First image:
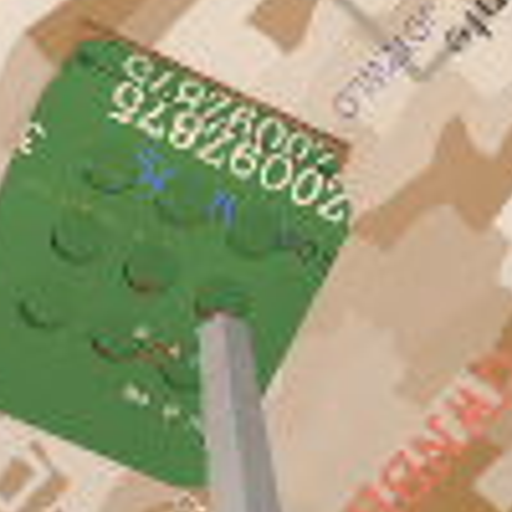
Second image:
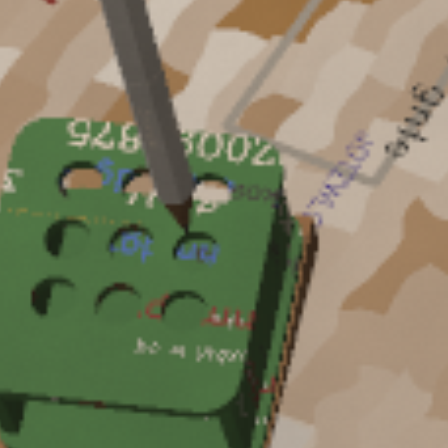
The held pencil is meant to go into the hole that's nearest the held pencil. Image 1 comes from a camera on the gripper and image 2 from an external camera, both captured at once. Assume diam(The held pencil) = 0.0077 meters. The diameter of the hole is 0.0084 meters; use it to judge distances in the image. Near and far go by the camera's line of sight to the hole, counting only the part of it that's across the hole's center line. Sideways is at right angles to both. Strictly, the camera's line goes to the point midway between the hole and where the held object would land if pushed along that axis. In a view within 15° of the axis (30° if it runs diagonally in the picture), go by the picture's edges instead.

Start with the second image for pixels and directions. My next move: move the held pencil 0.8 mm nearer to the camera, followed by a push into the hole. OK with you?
Not yet. Tilt the held pencil's rear end 3° nearer to the camera, pivoting on its leading end. Then make that move, and push it straight in.
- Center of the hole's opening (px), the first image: (221, 301)
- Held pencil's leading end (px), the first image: (219, 310)
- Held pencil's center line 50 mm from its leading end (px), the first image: (234, 425)
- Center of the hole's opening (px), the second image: (195, 251)
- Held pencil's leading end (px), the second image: (186, 231)
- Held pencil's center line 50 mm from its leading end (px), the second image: (144, 79)
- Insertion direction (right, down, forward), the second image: [0.04, 0.42, 0.91]
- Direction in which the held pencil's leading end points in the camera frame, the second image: [0.03, 0.48, 0.88]
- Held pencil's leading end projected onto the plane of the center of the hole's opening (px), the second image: (192, 248)
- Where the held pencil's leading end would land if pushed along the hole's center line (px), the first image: (219, 296)
